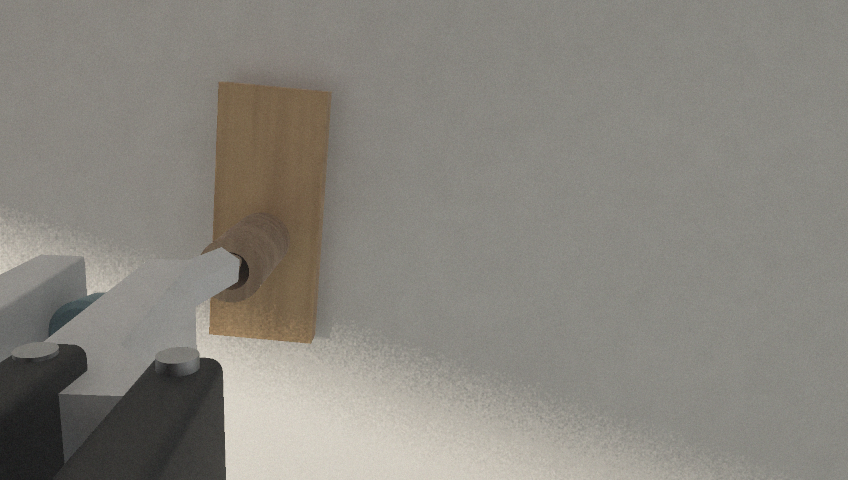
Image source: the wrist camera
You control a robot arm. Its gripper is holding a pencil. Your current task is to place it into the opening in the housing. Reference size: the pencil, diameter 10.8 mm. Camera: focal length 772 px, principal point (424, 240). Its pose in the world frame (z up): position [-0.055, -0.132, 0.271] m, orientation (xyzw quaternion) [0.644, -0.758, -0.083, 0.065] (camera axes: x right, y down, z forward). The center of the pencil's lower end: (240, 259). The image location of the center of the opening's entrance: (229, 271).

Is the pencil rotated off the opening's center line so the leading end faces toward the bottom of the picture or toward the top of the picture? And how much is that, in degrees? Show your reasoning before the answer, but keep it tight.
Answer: Leading end at (240, 259)
30 mm back along its center line: (206, 275)
If it were straight, that would be at (209, 289)
The difference has a component of 13.5 px toward the top of the picture
At about 4.17 px/mm, that's 13.5 / 4.17 = 3.2 mm
Its back end leans asin(3.2 / 30) = 6° that way, so its leading end points toward the bottom of the picture
Answer: down, 6°
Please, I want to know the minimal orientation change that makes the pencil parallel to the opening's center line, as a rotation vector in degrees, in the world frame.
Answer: [0, -6, 0]
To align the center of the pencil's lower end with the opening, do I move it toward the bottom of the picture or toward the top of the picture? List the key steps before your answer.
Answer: Leading end at (240, 259), opening at (229, 271)
Gap along the axis ≈ 13.3 mm
Pushed straight in, it lands at (251, 248)
Its miss has a component of 23.0 px toward the top of the picture
Scale that way ≈ 3.38 px/mm
Offset = 23.0 / 3.38 = 6.8 mm
Answer: down
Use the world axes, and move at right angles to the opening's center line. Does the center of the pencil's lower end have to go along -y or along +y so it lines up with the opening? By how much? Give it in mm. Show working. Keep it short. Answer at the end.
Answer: Move right ≈ -6.6 mm, along [-0.16, -0.99, 0.00]
Move toward the bottom of the picture ≈ 6.8 mm, along [-0.99, 0.16, 0.00]
y: -6.6 × -0.99 + 6.8 × 0.16 = 7.6 mm
Answer: +y, 7.6 mm
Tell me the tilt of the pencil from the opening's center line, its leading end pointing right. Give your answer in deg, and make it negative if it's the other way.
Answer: 1
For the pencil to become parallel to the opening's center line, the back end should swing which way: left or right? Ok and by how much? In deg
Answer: right, 1°
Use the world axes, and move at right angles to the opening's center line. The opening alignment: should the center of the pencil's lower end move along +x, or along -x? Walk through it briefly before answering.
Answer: Move right ≈ -6.6 mm, along [-0.16, -0.99, 0.00]
Move toward the bottom of the picture ≈ 6.8 mm, along [-0.99, 0.16, 0.00]
x: -6.6 × -0.16 + 6.8 × -0.99 = -5.7 mm
Answer: -x
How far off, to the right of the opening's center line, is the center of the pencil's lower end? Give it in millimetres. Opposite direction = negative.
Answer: 6.6
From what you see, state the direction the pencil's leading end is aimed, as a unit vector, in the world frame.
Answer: [-0.11, 0.00, -0.99]
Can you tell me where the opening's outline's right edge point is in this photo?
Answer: (249, 271)
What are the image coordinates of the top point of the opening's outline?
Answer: (228, 252)
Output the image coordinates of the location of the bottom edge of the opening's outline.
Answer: (230, 289)
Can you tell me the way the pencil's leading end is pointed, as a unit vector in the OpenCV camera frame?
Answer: [0.02, -0.10, 0.99]
